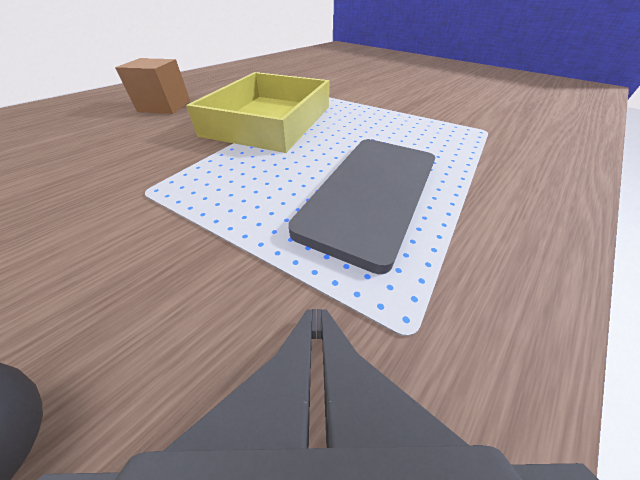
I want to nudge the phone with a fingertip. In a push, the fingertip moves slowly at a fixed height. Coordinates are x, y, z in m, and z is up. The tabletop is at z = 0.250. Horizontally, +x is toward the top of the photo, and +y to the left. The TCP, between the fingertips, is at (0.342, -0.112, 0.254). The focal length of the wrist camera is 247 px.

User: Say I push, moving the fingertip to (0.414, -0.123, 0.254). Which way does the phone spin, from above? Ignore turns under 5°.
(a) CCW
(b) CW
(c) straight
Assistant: b
